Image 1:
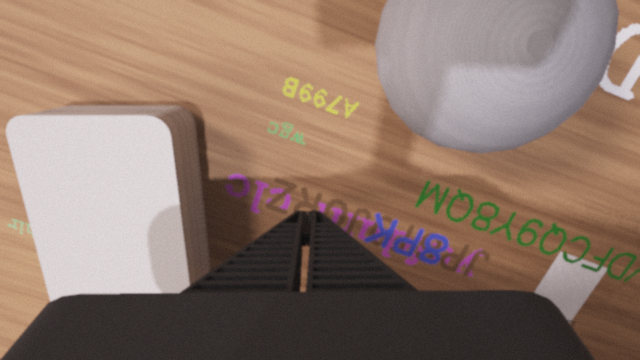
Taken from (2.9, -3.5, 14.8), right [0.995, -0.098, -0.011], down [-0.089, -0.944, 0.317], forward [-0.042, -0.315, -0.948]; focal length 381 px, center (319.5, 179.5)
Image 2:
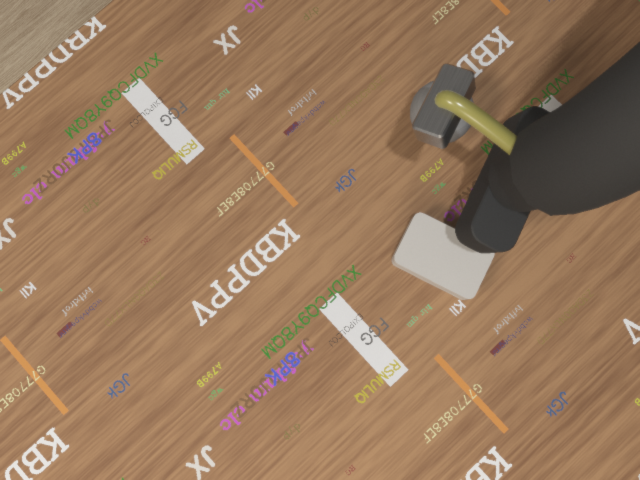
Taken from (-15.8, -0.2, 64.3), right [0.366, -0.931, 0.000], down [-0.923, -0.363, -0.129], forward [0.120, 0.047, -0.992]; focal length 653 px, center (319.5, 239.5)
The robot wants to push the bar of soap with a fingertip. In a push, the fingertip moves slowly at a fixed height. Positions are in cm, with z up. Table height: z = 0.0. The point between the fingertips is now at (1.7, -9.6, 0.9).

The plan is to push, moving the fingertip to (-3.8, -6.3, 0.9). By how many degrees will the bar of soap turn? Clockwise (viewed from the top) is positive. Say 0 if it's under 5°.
-27

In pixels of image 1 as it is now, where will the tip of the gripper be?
(155, 148)

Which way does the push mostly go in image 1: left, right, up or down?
left

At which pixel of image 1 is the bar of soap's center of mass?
(124, 218)

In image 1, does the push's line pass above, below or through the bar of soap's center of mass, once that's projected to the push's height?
Above it
